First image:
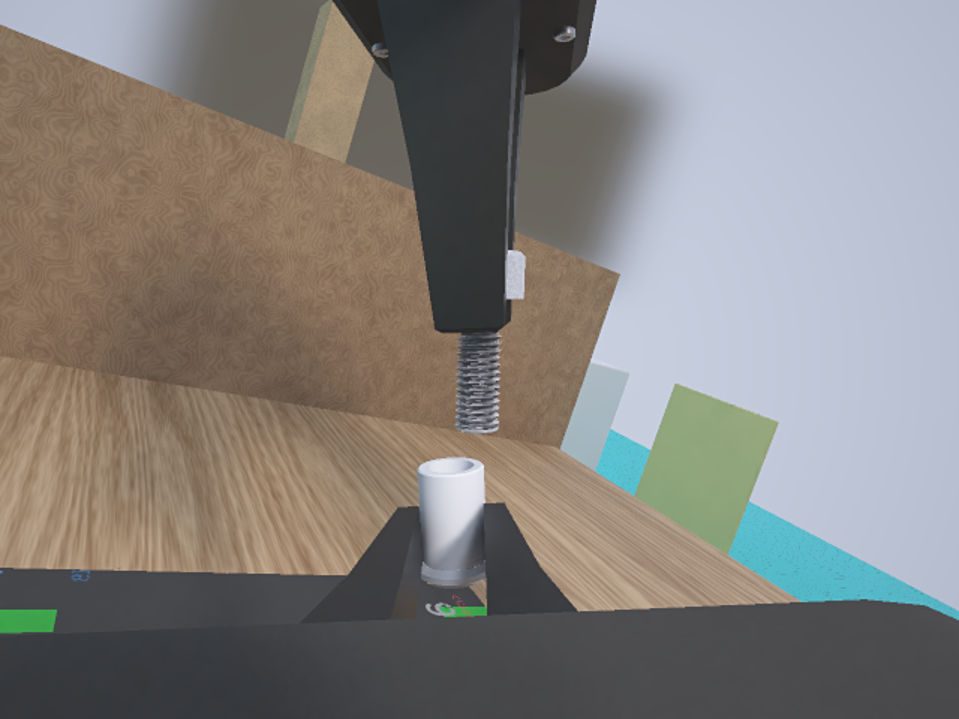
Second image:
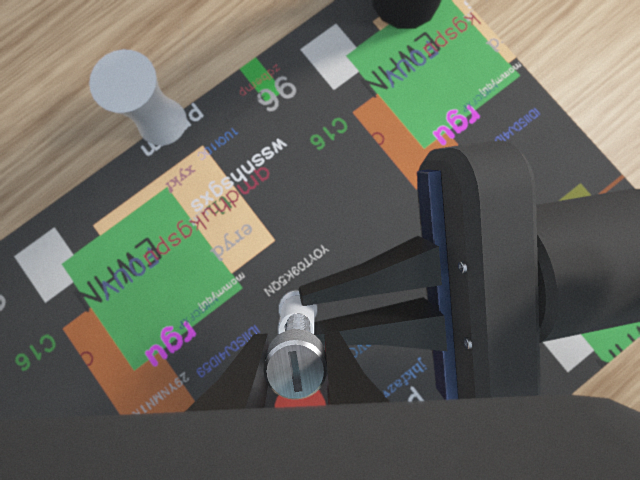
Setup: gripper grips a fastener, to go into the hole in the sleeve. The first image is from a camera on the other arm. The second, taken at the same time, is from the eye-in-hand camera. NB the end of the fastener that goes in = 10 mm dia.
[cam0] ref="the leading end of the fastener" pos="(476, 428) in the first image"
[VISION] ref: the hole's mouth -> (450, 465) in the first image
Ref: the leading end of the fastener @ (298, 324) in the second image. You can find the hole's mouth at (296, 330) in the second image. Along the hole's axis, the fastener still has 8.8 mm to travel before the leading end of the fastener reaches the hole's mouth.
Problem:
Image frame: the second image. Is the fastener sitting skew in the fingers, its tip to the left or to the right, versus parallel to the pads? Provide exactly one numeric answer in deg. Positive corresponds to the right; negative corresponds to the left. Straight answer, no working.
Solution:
-1

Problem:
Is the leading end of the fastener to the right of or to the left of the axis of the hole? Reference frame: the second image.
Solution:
right

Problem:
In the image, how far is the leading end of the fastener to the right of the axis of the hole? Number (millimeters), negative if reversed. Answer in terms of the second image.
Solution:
1

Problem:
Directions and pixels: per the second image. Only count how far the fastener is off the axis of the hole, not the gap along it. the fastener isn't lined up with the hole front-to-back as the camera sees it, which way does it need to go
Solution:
back, away from the camera

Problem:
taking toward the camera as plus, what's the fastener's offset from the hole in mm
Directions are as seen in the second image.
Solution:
+7 mm

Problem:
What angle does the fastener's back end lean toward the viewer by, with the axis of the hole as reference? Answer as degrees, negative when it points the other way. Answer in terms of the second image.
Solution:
4

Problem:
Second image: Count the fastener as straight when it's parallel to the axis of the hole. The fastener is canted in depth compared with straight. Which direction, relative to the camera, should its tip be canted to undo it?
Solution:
Toward the camera
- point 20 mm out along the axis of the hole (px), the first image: (446, 378)
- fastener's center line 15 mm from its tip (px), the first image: (478, 361)
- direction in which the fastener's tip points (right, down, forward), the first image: [-0.02, 0.99, 0.12]
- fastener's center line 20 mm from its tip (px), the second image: (297, 345)
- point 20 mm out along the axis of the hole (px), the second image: (294, 354)
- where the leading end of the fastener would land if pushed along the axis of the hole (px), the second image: (299, 315)
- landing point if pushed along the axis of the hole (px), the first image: (478, 467)

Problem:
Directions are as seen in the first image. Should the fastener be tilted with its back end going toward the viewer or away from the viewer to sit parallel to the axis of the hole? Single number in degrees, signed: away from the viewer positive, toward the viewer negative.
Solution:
1

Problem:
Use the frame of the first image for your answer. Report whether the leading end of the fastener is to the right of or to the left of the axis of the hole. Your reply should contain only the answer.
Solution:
right

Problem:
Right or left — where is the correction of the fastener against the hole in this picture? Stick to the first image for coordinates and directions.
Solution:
Left

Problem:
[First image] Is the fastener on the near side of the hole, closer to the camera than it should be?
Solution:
Yes
